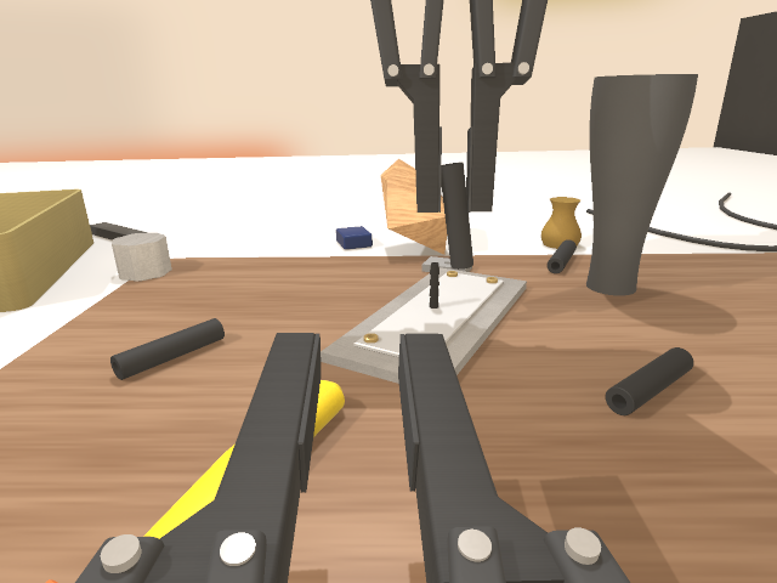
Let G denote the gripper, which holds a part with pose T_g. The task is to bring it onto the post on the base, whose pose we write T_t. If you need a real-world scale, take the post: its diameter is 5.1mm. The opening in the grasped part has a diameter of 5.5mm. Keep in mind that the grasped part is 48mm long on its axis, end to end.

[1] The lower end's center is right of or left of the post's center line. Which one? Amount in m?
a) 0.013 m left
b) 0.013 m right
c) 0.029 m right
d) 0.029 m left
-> b
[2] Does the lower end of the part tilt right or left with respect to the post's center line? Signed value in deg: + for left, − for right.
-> -8
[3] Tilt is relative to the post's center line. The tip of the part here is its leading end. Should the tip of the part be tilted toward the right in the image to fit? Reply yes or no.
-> no
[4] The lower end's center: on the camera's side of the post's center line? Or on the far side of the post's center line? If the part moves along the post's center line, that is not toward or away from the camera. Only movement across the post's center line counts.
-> Camera's side
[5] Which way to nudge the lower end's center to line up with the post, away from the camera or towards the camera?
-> Away
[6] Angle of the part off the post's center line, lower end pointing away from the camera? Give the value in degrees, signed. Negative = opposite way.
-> -3
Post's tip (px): (434, 263)
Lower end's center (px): (462, 266)
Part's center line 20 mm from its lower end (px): (457, 224)
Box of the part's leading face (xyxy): [450, 262, 473, 269]
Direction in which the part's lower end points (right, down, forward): [0.15, 0.94, 0.30]
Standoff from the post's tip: 0.002 m
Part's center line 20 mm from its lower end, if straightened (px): (464, 224)
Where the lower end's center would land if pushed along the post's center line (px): (462, 270)
